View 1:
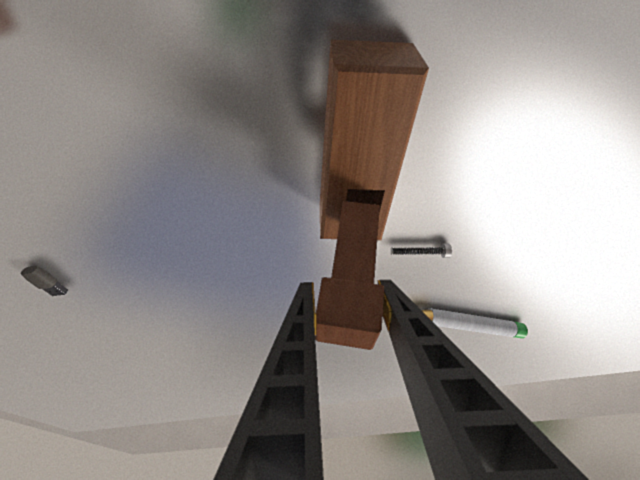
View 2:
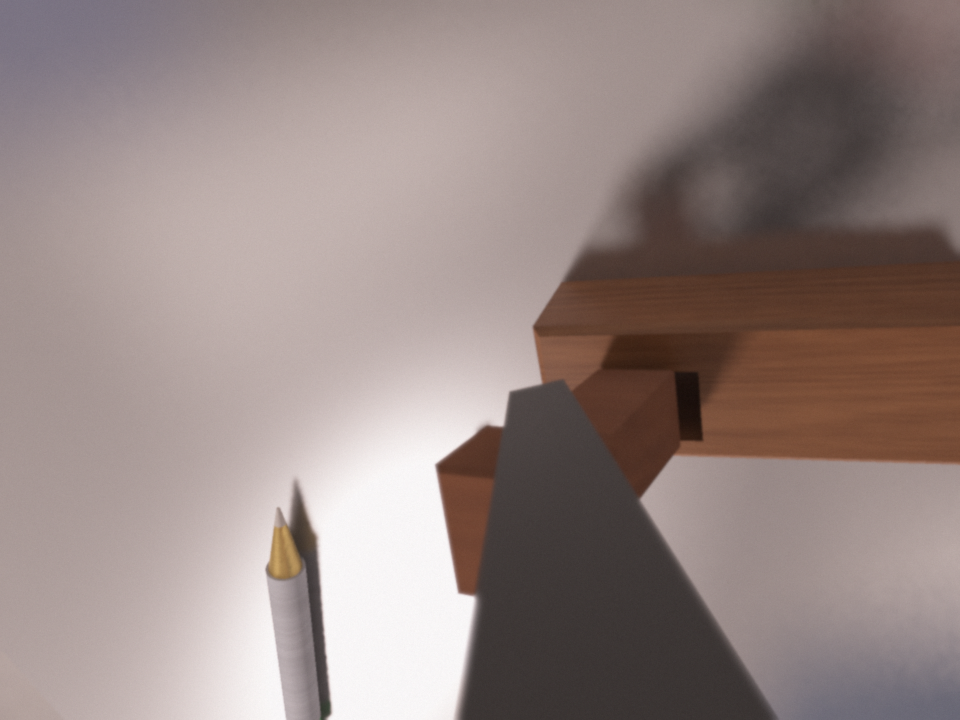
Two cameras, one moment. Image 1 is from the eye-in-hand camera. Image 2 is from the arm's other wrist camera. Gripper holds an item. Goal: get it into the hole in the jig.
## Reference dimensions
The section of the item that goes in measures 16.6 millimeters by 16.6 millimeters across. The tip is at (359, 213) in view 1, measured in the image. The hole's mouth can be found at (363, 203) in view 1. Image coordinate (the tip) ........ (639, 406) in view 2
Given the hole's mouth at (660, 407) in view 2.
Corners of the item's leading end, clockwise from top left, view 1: (343, 201), (378, 205), (373, 225), (342, 221)
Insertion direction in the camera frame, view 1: [0.00, -0.73, 0.68]
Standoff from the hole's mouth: 0.3 cm

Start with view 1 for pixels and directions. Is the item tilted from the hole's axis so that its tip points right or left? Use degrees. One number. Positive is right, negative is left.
+11

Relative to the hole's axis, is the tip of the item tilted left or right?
Right

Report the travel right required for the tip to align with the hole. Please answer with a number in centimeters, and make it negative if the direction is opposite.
+0.3

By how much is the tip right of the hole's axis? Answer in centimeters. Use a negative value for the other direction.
-0.3
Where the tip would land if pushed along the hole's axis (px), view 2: (641, 400)

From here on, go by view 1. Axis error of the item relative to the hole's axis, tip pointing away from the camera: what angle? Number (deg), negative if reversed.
-8

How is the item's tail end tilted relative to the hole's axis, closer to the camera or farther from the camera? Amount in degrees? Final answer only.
8° farther

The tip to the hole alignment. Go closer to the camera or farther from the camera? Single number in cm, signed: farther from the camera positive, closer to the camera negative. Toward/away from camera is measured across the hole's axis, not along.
-0.3

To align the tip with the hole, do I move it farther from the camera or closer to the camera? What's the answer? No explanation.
Closer
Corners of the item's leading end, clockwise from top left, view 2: (601, 370), (672, 372), (678, 442), (609, 438)
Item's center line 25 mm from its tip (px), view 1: (354, 259)
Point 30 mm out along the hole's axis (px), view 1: (371, 252)
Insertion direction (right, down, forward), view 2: [0.32, -0.45, 0.83]
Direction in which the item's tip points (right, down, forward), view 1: [0.16, -0.83, 0.54]

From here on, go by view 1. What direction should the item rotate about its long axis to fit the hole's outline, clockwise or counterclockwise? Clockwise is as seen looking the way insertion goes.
Clockwise

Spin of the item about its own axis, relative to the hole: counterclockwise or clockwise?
Counterclockwise
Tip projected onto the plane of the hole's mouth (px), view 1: (358, 210)
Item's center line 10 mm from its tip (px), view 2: (622, 423)

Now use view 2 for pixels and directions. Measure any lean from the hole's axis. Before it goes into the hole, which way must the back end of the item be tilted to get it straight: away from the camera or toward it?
The back end must be tilted 5° away from the camera.

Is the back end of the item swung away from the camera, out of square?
No
